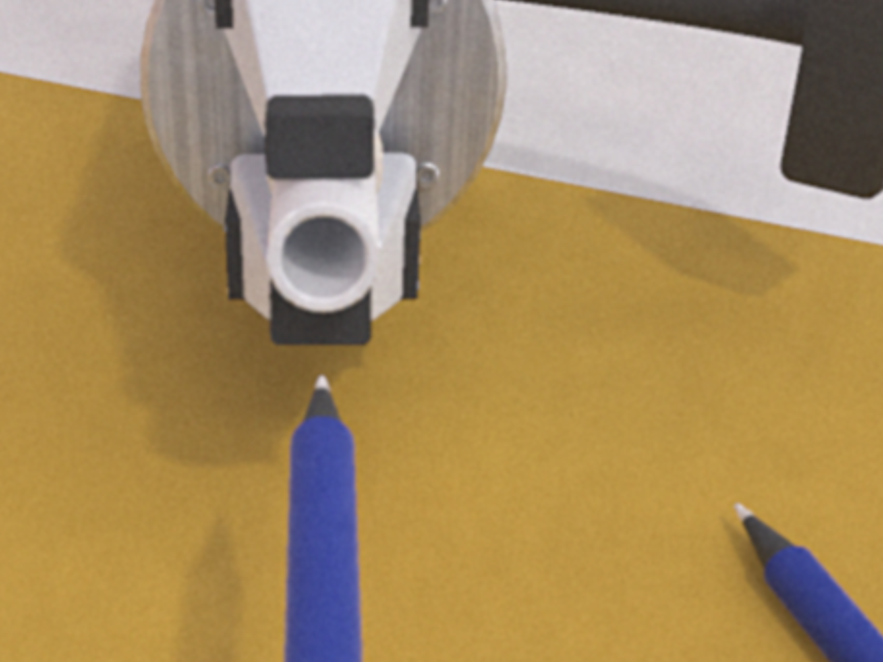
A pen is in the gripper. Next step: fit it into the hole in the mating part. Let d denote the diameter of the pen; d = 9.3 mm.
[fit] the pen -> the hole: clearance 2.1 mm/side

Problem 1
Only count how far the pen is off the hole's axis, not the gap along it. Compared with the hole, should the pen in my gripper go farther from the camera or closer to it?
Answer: It should go closer to the camera.
